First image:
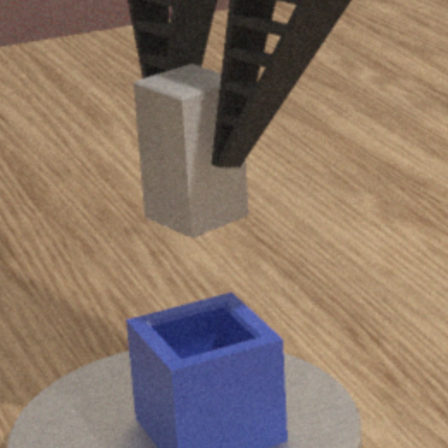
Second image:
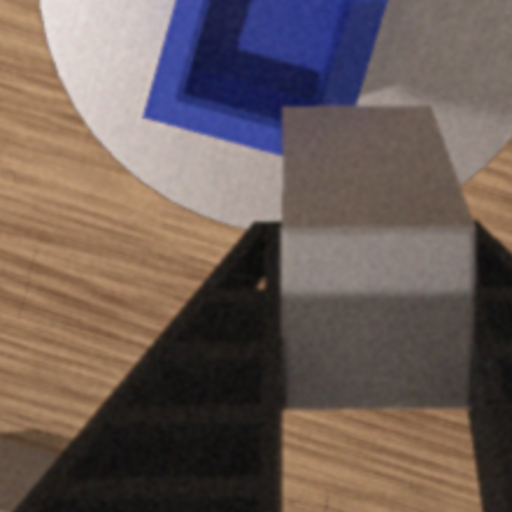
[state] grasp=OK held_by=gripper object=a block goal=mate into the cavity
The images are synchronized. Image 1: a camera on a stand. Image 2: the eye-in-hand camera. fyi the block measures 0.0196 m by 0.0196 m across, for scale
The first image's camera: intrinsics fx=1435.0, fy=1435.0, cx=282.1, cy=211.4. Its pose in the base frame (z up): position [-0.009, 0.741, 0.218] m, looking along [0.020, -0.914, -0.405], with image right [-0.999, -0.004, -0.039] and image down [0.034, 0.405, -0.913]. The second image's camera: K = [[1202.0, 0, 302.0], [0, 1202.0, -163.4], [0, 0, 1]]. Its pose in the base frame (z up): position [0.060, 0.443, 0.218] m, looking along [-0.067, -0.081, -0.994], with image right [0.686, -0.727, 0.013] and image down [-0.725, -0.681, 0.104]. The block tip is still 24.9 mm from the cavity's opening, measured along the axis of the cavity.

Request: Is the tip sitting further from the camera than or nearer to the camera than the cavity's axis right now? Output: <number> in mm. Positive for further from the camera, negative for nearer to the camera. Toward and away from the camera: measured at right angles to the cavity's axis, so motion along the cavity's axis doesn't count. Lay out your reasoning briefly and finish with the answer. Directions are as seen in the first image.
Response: The first image: tip at [196, 217], cavity at [203, 329]
The second image: tip at [356, 176], cavity at [267, 49]
Let g be the gap along the axis, d the offset away from the first image's camera, and s the offset to the right in the first image
s ≈ 0.4 mm
In the first image it looks 29.5 mm out along the axis: 0.88 g + 0.48 d = 29.5
In the second image it looks 12.8 mm across the axis (right is positive): 0.82 d - 0.57 s = 12.8
Solving: g = 24.9 mm, d = 15.9 mm
Answer: 15.9

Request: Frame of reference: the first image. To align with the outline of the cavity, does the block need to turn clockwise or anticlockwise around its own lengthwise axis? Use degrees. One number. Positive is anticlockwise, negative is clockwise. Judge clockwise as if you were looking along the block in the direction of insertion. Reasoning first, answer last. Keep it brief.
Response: Across its tip, its midline runs from [169, 228] to [223, 207]
Matched to the cavity, that would run from [164, 225] to [228, 210]
So it's rolled about 16° anticlockwise
Answer: -16
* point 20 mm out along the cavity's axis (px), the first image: [198, 260]
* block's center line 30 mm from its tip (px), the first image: [189, 111]
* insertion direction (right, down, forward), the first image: [0.04, 0.91, 0.40]
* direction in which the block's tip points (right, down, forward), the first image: [0.04, 0.91, 0.40]
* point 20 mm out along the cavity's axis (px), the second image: [265, 91]
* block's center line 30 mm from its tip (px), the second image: [372, 282]
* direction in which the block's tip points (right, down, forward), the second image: [-0.01, -0.10, 0.99]
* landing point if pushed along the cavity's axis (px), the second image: [347, 113]
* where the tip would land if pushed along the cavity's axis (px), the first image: [202, 301]

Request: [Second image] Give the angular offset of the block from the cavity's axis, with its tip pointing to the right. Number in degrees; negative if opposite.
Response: 0
